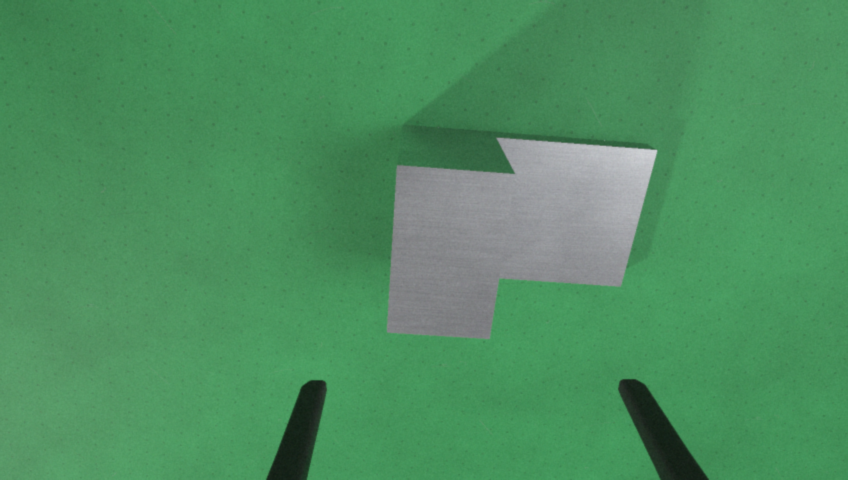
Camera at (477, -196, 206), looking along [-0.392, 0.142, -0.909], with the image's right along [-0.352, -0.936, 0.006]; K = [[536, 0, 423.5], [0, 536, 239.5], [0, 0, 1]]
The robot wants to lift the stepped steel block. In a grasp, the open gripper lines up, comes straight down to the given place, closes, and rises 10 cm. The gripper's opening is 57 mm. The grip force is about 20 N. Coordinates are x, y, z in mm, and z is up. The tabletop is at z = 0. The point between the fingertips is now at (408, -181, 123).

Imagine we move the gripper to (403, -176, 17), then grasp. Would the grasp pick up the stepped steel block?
Yes

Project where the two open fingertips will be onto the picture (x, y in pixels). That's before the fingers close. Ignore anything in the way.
(365, 213) and (515, 213)

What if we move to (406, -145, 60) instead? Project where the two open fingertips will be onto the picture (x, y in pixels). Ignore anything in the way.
(256, 289) and (437, 289)

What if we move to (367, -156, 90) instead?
(327, 440) and (525, 439)
